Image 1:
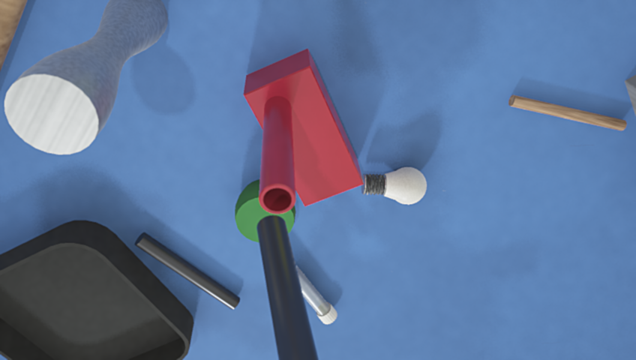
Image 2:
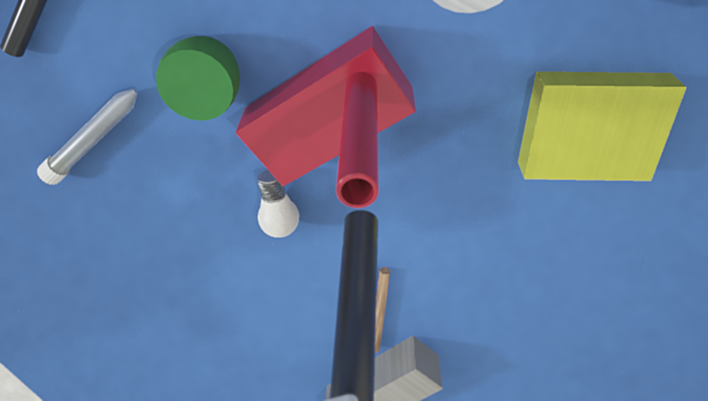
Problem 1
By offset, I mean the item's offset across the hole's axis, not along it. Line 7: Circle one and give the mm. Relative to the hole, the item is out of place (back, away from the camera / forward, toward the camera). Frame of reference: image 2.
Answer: Forward, toward the camera, 2.1 mm

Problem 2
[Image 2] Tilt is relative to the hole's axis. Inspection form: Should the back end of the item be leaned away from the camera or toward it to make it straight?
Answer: The back end should be leaned 9° toward the camera.

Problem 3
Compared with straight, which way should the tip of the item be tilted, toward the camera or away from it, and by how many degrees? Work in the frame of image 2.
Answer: Away from the camera, 9°

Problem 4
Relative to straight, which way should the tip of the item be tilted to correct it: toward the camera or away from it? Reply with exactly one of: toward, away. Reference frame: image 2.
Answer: away

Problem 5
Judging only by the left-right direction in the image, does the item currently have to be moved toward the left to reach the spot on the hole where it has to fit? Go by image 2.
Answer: Yes

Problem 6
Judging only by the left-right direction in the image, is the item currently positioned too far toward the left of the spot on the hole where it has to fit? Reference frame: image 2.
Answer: No
